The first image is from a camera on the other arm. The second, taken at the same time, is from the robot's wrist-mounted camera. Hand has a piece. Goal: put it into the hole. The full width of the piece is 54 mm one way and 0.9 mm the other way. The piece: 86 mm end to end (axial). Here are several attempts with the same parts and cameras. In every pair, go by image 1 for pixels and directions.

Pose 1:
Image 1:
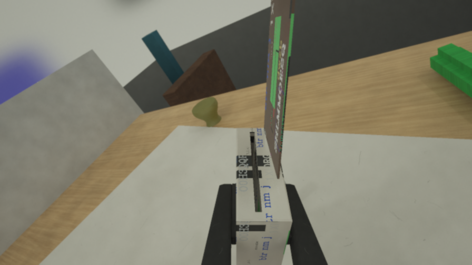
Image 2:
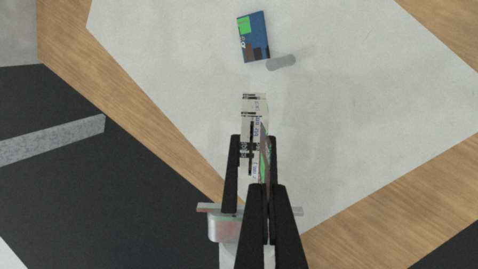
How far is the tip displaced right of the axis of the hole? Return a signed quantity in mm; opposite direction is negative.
7
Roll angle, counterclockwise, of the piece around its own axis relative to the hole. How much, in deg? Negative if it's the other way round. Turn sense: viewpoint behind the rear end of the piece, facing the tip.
0
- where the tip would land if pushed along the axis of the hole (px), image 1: (268, 162)

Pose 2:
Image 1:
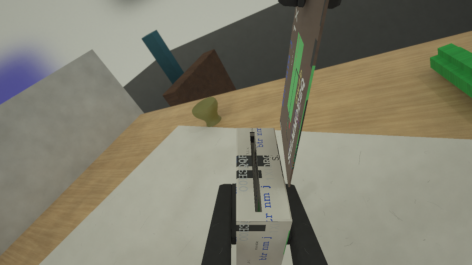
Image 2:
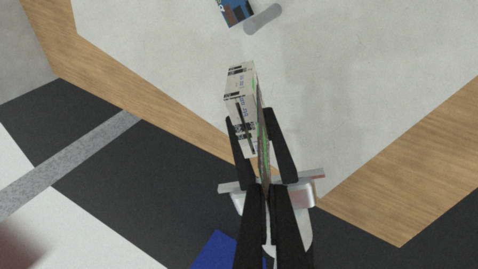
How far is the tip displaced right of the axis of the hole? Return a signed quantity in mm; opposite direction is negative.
15
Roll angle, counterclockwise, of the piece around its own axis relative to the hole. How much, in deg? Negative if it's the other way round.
-3
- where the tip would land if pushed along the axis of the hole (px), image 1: (284, 149)

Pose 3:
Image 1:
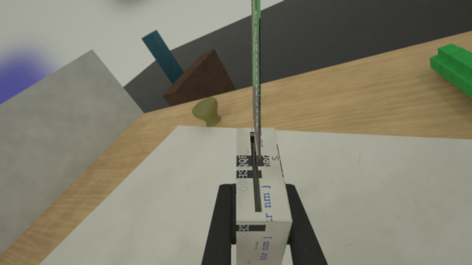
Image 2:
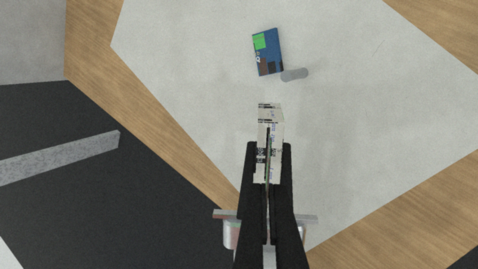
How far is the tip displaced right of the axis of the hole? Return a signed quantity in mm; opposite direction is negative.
0
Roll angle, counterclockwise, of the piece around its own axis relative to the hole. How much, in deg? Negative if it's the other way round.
-1
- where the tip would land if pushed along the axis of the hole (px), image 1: (254, 164)

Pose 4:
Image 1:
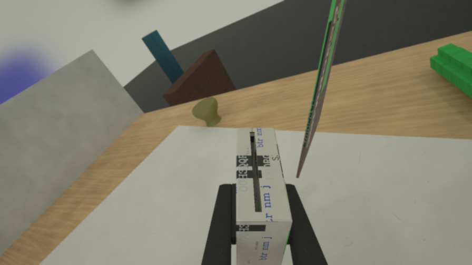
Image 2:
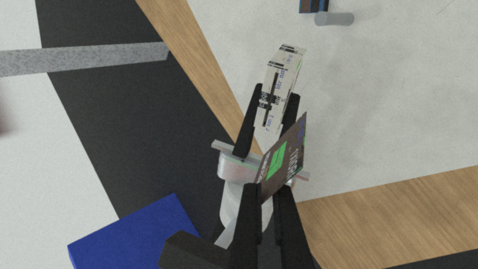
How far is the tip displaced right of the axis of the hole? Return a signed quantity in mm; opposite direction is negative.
24
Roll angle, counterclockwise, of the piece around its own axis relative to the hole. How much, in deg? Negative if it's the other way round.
-24
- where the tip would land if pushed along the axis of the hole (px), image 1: (300, 182)
